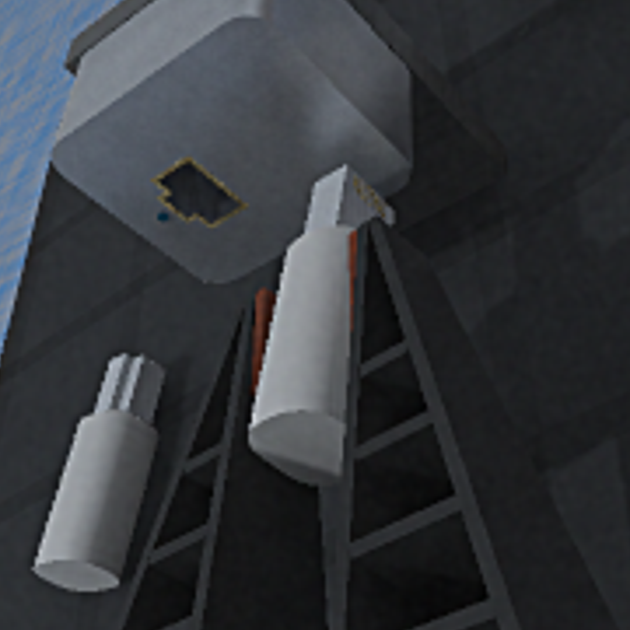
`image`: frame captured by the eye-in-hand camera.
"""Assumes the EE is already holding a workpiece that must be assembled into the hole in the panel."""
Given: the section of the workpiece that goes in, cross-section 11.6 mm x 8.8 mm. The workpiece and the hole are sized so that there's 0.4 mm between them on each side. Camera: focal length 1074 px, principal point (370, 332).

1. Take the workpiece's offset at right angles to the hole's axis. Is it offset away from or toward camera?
Toward
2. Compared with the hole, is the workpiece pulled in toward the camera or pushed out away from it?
Pulled in
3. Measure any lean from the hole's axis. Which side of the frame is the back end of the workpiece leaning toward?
Left
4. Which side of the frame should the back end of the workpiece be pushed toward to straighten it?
Right
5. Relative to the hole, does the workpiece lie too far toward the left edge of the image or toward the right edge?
It lies too far toward the right edge.
